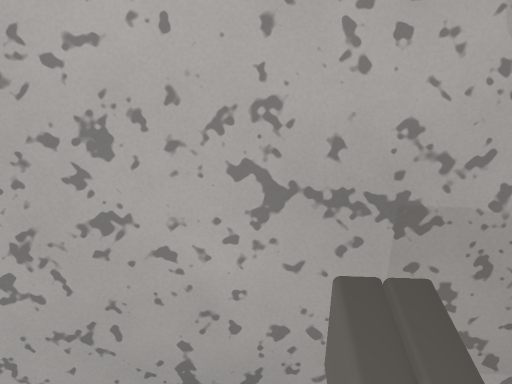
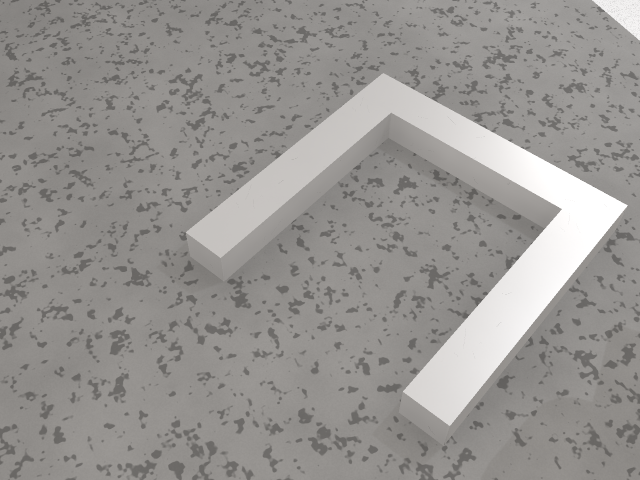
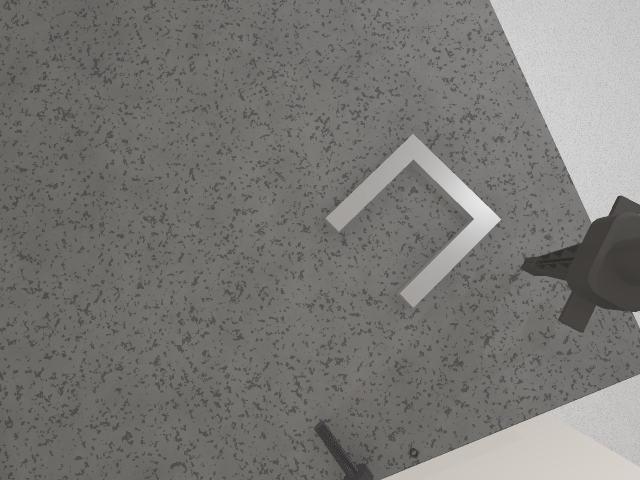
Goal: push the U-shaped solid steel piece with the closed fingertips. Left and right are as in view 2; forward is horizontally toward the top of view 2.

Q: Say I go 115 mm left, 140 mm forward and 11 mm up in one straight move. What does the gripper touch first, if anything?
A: Nothing
